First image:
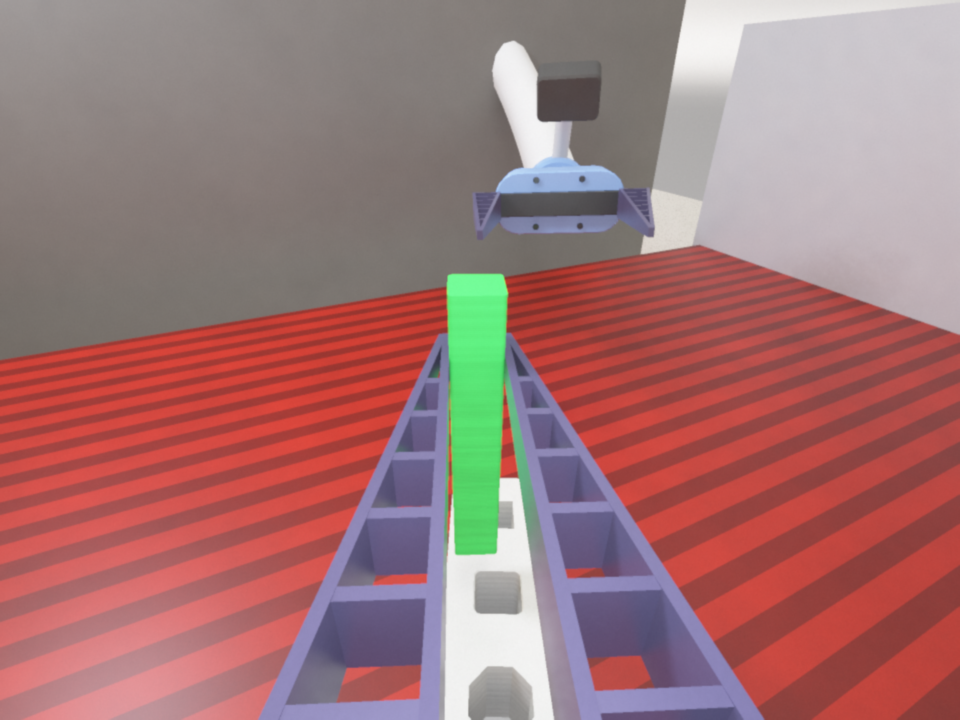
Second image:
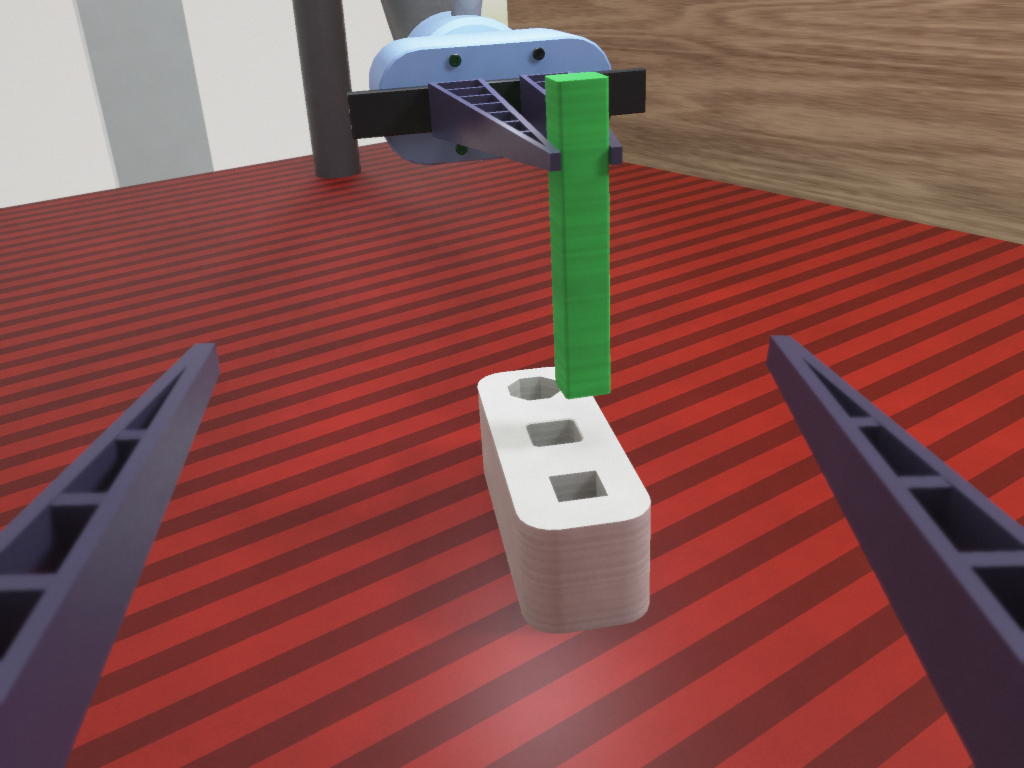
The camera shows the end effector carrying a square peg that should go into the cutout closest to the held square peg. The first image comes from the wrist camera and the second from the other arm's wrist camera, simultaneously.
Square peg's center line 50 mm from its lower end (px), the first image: (475,429)
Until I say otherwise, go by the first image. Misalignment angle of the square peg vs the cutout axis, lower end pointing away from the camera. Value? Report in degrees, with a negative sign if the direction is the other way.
0
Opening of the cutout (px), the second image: (553,432)
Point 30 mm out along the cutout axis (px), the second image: (551,352)
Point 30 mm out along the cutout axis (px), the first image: (500,536)
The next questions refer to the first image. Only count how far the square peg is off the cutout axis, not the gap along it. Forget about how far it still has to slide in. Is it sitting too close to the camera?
No
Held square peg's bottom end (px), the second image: (582,386)
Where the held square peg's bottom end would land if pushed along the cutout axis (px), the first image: (475,572)
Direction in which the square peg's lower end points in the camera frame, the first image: [-0.01, 0.87, 0.50]
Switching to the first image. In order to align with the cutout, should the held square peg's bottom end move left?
No
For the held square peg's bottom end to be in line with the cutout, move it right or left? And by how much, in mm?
Right, 8.8 mm
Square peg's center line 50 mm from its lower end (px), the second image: (579,240)
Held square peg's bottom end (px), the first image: (475,537)
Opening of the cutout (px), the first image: (497,591)
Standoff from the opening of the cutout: 19.8 mm
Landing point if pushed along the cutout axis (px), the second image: (583,439)
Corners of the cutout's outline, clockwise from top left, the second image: (525,423), (572,417), (584,440), (534,446)
